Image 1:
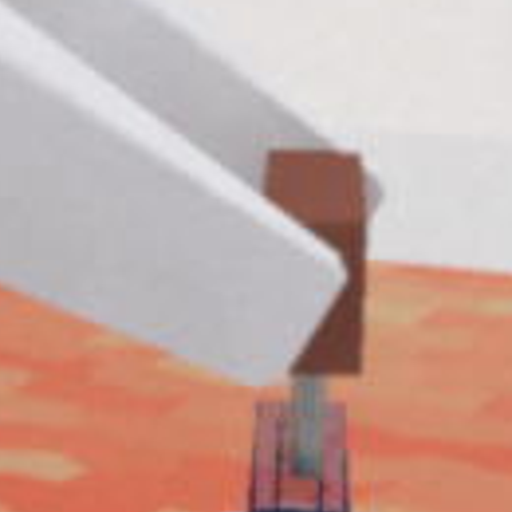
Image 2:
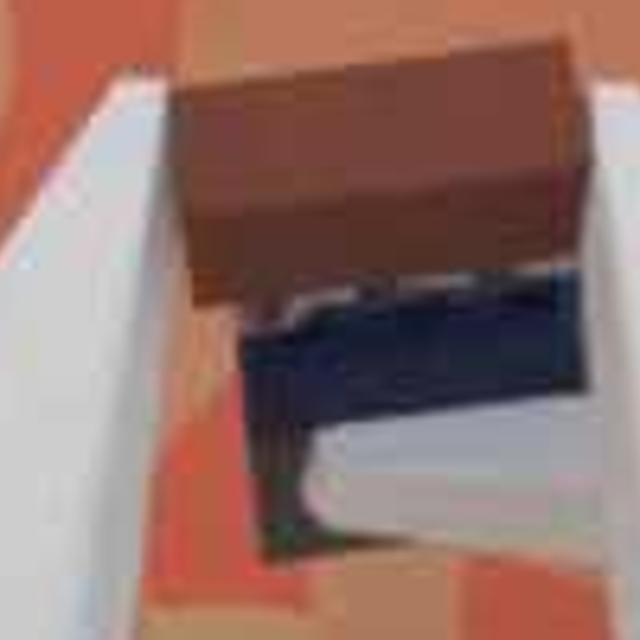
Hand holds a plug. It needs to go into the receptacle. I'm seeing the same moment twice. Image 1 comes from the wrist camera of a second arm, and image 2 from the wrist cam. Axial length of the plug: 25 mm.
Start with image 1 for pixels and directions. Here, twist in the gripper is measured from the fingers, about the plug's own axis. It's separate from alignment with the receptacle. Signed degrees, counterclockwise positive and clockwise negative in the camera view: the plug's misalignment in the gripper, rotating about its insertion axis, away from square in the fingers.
9.1°
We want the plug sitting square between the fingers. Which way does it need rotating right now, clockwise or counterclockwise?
It needs rotating clockwise, by 9.1°.
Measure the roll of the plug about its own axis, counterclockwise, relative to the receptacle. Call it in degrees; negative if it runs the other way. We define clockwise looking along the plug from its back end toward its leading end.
0.0
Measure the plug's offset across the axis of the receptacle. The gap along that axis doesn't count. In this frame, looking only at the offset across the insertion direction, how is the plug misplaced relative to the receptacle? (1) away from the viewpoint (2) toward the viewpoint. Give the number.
1
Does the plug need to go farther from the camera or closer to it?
Closer to the camera, by 2 mm.
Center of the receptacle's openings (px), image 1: (300, 449)
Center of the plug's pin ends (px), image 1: (307, 437)
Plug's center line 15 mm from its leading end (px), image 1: (311, 286)
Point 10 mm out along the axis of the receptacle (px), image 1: (303, 349)
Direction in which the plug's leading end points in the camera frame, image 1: [-0.03, 0.90, 0.44]
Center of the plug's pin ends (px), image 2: (377, 292)
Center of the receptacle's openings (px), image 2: (413, 296)
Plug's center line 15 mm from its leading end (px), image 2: (377, 195)
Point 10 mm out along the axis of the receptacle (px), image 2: (416, 233)
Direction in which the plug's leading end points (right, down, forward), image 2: [-0.03, 0.49, 0.87]
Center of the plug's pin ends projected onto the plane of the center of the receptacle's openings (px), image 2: (377, 293)
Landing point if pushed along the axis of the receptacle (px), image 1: (307, 438)
